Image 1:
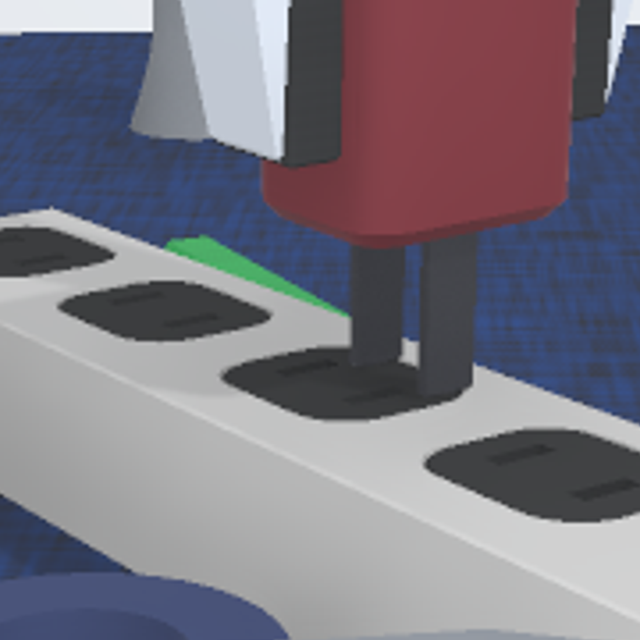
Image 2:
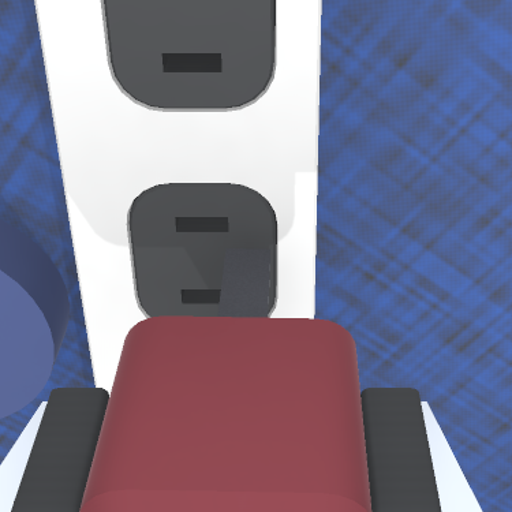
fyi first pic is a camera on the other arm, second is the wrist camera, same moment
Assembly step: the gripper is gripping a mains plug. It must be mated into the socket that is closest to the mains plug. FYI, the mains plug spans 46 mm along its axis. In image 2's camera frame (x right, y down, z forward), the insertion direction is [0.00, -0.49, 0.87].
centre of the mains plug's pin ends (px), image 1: (409, 377)

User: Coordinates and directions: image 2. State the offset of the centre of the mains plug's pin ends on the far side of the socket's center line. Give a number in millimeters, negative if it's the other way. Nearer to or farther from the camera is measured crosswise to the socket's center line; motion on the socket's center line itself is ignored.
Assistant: 3.5
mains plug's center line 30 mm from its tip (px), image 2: (236, 453)
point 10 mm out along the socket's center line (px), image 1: (340, 292)

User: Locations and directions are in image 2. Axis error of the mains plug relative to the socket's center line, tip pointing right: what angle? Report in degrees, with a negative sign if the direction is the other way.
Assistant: 0.4
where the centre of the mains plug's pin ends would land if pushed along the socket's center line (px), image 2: (248, 285)
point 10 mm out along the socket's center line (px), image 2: (197, 306)
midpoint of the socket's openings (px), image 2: (204, 261)

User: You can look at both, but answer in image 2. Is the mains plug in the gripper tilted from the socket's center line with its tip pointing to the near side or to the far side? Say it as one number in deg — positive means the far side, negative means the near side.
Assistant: -1.1

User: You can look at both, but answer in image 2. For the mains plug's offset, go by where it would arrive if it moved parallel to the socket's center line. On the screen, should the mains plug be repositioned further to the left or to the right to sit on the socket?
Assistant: It should be repositioned further to the left.

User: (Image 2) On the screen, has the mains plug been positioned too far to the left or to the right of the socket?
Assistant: It has been positioned too far to the right.
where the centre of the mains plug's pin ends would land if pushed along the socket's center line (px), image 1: (409, 380)
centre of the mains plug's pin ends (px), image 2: (248, 286)

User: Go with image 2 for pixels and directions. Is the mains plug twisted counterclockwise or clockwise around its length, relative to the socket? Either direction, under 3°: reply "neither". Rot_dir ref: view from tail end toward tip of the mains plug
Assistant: neither
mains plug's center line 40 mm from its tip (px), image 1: (418, 2)
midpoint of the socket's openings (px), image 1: (340, 381)

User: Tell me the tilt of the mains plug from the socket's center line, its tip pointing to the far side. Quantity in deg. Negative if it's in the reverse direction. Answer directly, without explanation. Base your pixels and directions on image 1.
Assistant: 1.1
